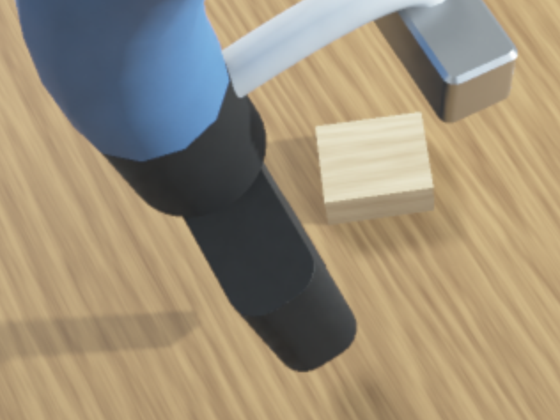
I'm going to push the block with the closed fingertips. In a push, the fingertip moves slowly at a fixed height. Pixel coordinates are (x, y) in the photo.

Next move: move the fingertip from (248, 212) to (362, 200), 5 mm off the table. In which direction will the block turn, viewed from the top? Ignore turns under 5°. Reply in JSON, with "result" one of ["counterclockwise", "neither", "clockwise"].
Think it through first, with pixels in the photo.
In the photo, it goes mostly right.
The center of mass is at (375, 168). Projected to the push's height, it's at (375, 174).
The push's line passes below the center of mass.
Pushing right, below the center of mass, turns it counterclockwise.
Answer: {"result": "counterclockwise"}
